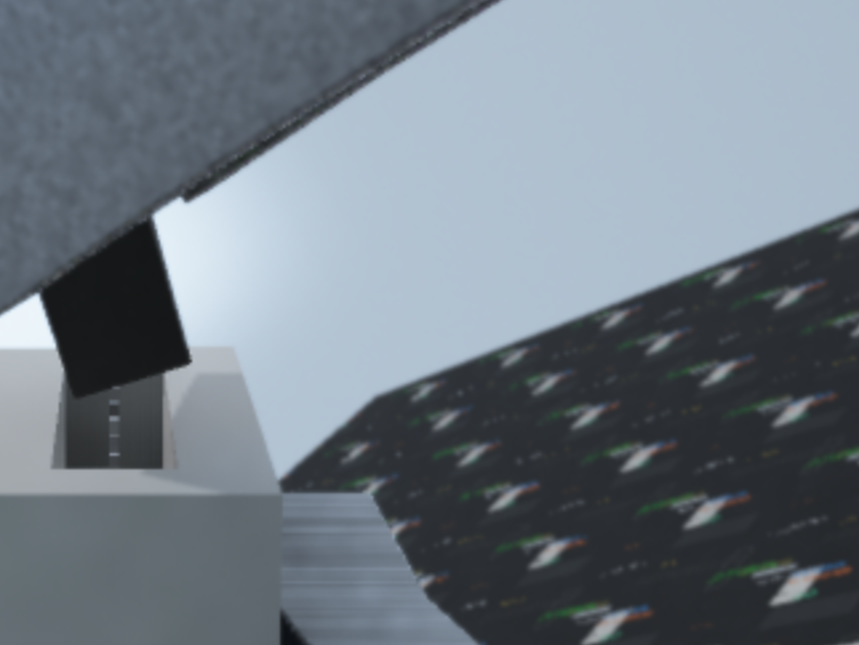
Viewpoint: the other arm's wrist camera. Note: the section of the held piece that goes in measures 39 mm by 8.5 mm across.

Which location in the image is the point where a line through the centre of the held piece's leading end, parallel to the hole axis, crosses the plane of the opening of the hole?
(114, 408)
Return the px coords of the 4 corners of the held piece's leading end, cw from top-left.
(51, 213), (144, 184), (193, 365), (74, 401)
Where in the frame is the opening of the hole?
(114, 408)
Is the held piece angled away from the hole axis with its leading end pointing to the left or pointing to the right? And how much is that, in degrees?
16.5 degrees right
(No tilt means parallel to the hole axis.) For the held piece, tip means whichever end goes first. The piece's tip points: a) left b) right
b
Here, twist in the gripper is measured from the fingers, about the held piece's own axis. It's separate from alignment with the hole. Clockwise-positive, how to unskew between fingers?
+18.6°
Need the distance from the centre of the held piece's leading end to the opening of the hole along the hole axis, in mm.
10.2
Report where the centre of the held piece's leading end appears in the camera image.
(113, 280)
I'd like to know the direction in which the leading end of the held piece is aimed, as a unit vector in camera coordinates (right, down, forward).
[0.29, 0.86, 0.41]
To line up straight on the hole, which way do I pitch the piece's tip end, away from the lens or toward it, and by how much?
Toward the lens, 13.9°
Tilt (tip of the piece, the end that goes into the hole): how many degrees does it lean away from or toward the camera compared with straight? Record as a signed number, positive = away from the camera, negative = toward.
13.9°
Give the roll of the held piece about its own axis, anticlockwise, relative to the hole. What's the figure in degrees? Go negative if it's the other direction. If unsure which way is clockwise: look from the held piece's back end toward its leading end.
2.1
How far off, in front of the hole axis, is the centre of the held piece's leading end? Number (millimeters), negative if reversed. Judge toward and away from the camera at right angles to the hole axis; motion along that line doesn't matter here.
0.0
